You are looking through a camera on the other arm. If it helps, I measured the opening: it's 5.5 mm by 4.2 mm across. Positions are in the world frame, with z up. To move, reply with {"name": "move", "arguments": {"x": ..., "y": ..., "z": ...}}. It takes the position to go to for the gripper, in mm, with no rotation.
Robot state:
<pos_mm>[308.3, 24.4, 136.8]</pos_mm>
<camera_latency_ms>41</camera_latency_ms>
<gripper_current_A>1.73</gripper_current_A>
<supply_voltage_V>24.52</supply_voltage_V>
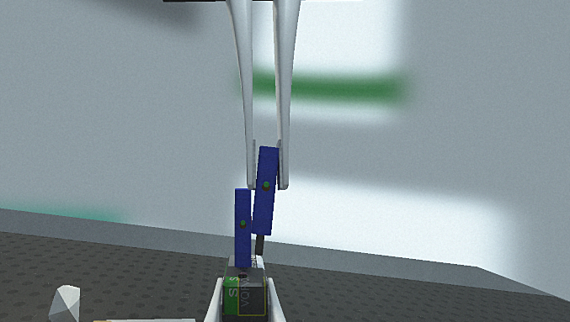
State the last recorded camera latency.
41 ms
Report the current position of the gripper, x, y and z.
[308.3, 24.4, 136.8]
